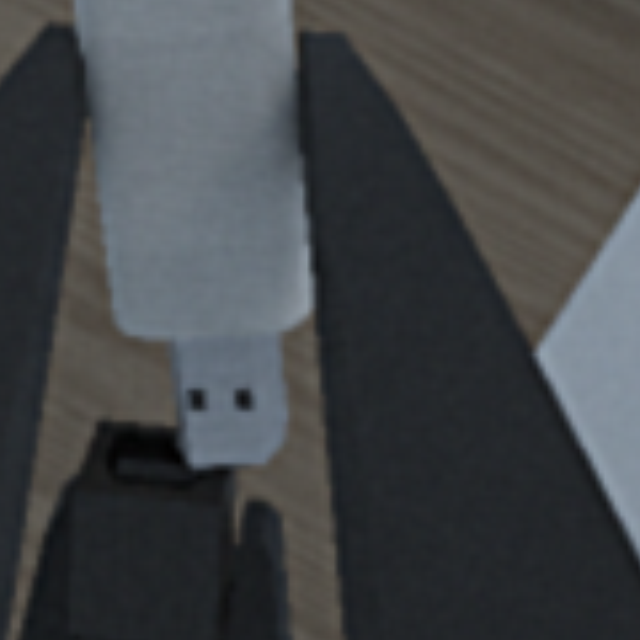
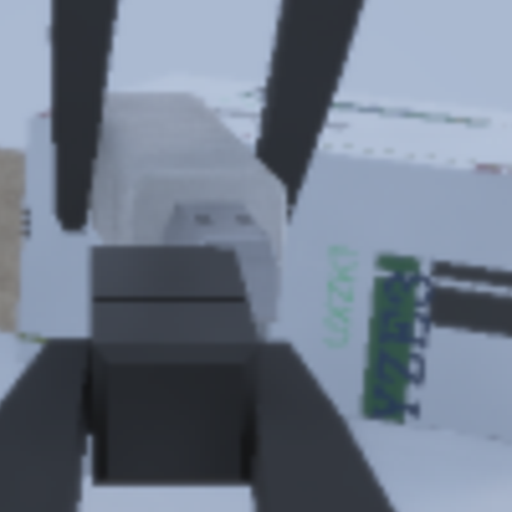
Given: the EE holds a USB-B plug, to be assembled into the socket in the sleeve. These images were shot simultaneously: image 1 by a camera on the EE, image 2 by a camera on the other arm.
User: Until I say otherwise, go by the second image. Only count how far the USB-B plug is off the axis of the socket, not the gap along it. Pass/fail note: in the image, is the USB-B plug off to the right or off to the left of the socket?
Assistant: Off to the right
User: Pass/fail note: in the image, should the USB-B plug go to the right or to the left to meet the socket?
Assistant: To the left
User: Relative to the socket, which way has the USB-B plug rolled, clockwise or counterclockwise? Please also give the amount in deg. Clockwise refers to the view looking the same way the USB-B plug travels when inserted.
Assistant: counterclockwise, 2°
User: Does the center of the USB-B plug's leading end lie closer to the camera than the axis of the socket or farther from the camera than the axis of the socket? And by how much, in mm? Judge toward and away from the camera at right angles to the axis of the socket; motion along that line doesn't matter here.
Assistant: 0 mm
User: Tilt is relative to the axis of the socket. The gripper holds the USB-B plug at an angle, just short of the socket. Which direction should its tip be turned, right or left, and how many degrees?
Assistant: Left, 8 degrees
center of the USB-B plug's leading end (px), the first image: (232, 443)
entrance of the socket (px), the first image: (157, 460)
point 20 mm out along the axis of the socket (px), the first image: (163, 228)
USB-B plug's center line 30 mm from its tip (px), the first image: (192, 76)
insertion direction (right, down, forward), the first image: [-0.03, 0.95, 0.31]
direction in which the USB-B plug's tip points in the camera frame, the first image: [0.10, 0.95, 0.28]
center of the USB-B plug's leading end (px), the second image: (234, 280)
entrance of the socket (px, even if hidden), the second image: (162, 311)
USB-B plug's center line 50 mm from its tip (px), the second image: (137, 142)
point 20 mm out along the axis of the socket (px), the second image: (153, 240)
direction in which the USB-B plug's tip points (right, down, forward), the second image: [0.18, 0.32, -0.93]
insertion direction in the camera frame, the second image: [0.05, 0.33, -0.94]
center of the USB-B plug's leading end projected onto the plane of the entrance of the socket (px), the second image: (237, 292)
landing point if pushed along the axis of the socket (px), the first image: (231, 479)
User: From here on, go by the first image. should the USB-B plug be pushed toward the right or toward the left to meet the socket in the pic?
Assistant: toward the left
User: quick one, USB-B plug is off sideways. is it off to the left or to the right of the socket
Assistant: to the right
